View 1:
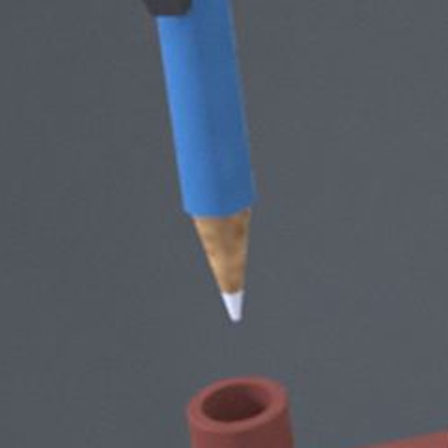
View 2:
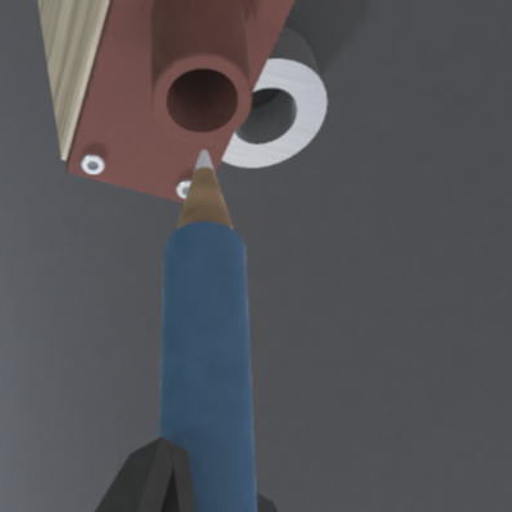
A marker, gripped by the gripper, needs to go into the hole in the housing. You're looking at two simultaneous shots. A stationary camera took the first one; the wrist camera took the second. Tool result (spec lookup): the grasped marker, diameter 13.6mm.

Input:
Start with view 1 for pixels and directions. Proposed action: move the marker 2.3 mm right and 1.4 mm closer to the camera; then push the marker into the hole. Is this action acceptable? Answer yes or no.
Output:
No. That move goes the wrong way. Tilt the marker's rear end 3° closer to the camera, pivoting on its leading end. Shift the marker 2.3 mm left and 1.4 mm closer to the camera. Then guide it straight in.
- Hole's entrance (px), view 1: (237, 402)
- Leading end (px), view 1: (236, 318)
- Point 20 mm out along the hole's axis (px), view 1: (223, 315)
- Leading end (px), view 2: (204, 153)
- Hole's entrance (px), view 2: (202, 101)
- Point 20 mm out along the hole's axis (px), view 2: (206, 172)
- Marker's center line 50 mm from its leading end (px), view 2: (205, 370)
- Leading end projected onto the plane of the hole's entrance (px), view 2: (200, 89)
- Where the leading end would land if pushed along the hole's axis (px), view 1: (248, 396)

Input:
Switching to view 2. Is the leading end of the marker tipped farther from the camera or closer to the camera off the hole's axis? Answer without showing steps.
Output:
Farther

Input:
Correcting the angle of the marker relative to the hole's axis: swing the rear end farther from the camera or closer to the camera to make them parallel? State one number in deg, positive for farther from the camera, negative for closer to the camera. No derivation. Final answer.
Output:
2
